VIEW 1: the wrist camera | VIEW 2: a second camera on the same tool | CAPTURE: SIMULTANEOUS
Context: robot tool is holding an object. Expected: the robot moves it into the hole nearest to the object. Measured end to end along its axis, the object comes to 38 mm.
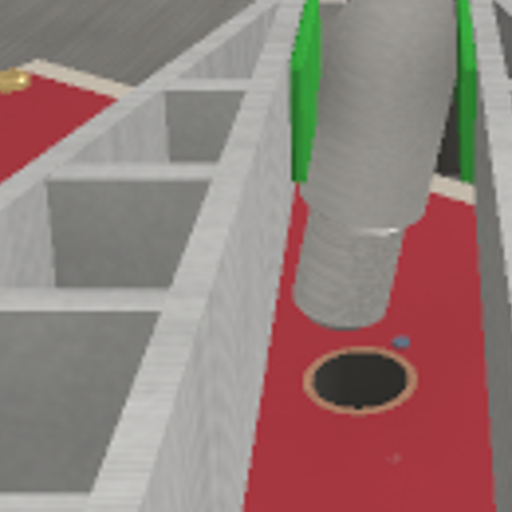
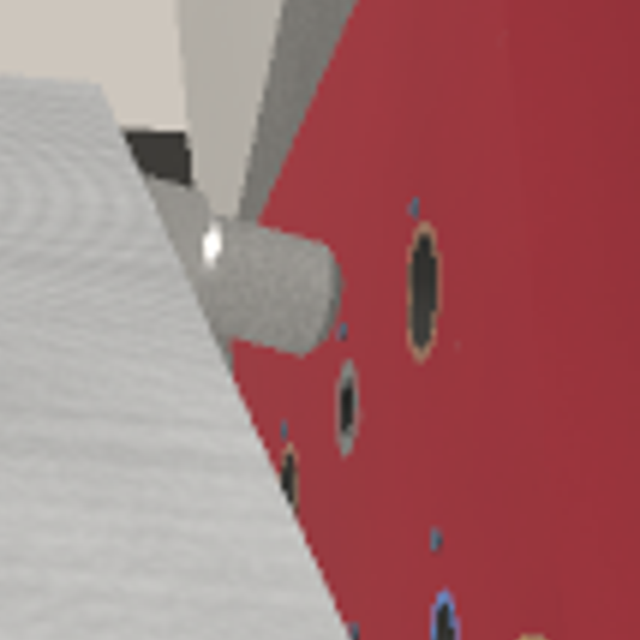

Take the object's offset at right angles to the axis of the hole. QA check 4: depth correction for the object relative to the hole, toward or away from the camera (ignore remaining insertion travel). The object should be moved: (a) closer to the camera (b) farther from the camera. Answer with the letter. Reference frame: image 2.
a
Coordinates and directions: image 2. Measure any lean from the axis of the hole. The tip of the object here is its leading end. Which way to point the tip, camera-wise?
Toward the camera.
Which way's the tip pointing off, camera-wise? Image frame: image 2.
Away from the camera.
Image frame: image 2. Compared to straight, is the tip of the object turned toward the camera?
No
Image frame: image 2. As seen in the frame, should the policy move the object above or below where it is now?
Above
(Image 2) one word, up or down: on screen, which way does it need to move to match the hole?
up
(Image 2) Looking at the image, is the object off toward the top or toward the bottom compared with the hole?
It's off toward the bottom of the image.
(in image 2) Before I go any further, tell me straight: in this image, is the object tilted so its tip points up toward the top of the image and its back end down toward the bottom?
No
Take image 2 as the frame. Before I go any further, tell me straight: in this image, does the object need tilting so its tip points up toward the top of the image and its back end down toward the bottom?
Yes
